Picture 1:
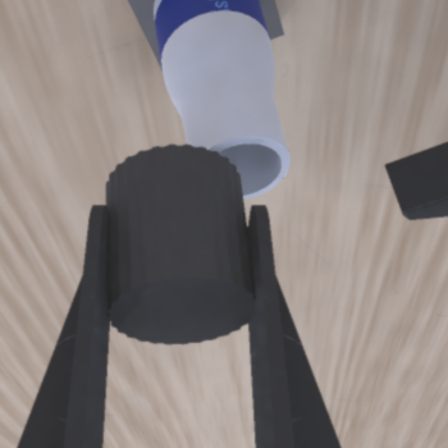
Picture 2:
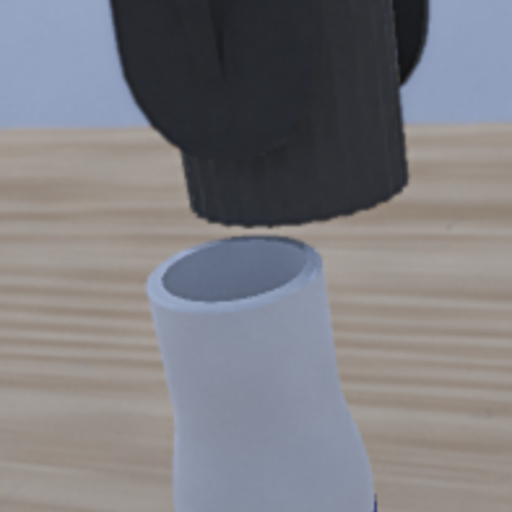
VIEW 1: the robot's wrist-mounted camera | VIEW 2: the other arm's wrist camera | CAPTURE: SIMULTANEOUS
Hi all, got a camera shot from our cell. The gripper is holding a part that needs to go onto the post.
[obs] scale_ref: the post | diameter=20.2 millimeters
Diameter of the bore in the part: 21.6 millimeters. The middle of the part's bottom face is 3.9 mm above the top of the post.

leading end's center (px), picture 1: (173, 188)
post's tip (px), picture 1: (241, 171)
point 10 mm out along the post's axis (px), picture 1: (250, 210)
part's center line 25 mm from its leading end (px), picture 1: (181, 300)
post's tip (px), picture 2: (234, 269)
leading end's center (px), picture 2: (299, 191)
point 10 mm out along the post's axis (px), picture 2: (219, 186)
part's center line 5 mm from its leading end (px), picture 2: (294, 151)
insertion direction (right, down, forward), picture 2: [0.11, 0.87, 0.48]
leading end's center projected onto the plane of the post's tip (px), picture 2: (304, 220)
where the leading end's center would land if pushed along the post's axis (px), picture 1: (171, 172)
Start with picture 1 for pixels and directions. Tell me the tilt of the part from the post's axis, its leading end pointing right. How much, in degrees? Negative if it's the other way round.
4
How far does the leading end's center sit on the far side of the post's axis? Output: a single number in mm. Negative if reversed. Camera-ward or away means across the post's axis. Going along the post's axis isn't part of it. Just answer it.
-3.8
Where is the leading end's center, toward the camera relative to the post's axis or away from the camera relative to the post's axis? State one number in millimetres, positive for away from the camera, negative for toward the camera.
-3.8
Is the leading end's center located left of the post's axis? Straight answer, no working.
yes
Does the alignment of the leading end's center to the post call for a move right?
yes
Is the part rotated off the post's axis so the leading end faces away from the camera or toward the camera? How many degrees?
toward, 1°
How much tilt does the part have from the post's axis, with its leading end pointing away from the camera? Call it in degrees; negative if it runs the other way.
-1
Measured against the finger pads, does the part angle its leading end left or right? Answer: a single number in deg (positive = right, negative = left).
-4
